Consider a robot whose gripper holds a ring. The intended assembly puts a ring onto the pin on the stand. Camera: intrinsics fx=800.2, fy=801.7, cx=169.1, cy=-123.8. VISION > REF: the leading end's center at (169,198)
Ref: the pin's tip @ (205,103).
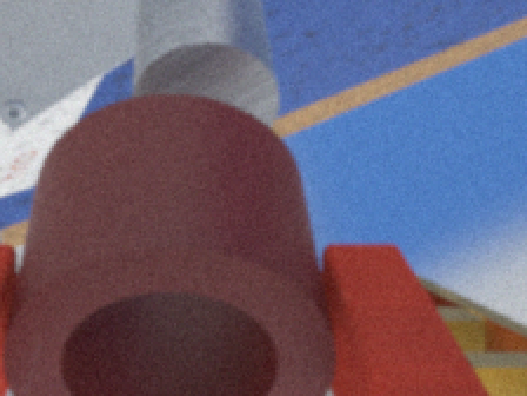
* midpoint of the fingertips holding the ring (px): (169,305)
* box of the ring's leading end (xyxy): [36, 91, 302, 291]
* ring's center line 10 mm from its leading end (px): (169,277)
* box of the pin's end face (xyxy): [132, 42, 279, 159]
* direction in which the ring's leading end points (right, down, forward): [0.00, -0.41, 0.91]
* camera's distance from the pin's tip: 10.5 cm
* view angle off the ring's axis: 46°
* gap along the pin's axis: 14.9 mm
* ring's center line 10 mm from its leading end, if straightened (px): (169,277)
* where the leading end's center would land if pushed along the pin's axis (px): (169,106)
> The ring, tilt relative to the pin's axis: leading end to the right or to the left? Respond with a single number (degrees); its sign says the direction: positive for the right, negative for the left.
0
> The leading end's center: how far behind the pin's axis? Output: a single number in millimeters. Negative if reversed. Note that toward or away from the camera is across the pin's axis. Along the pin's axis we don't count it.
0.3
